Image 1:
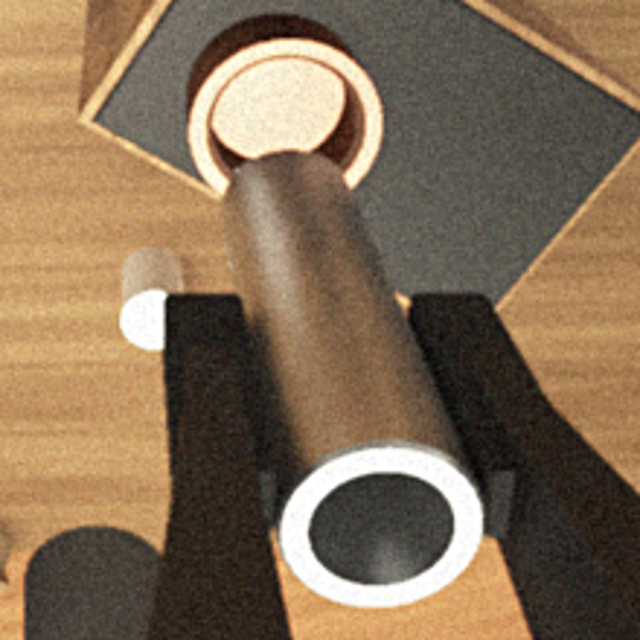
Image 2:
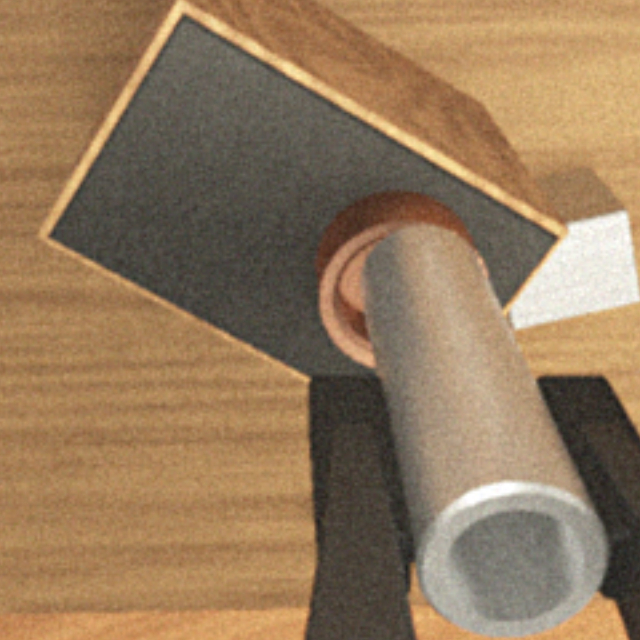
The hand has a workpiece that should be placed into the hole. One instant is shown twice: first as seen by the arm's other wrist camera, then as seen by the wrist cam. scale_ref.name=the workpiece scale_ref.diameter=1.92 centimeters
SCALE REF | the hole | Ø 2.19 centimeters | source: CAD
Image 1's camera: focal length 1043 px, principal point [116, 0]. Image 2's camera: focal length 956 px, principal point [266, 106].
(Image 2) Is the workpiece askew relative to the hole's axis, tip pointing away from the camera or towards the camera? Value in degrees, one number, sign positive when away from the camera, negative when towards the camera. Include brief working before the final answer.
If it were straight, the workpiece would be seen about 30° from end-on
It's seen about 30° from end-on
Its rear end leans 30 - 30 = 0°
=> 0

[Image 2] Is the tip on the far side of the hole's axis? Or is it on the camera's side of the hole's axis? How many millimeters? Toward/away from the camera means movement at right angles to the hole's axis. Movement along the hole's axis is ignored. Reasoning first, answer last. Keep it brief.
Image 2: tip at [420, 281], hole at [404, 298]
Image 1: tip at [286, 208], hole at [285, 129]
Let g be the gap along the axis, d the offset away from image 2's camera, and s the offset to the right in image 2
s ≈ 3.2 mm
In image 2 it looks -1.9 mm out along the axis: 0.51 g + 0.86 d - 0.02 s = -1.9
In image 1 it looks 10.7 mm out along the axis: 0.45 g - 0.89 d - 0.05 s = 10.7
Solving: g = 9.2 mm, d = -7.6 mm
=> 7.6 mm to the camera's side

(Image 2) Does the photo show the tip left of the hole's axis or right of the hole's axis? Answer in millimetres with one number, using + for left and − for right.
-3.2
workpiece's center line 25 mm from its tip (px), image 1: [317, 312]
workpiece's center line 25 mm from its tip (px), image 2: [450, 373]
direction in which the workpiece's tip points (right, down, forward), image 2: [-0.01, -0.31, 0.95]
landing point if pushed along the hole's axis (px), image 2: [412, 254]
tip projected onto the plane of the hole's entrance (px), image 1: [277, 178]
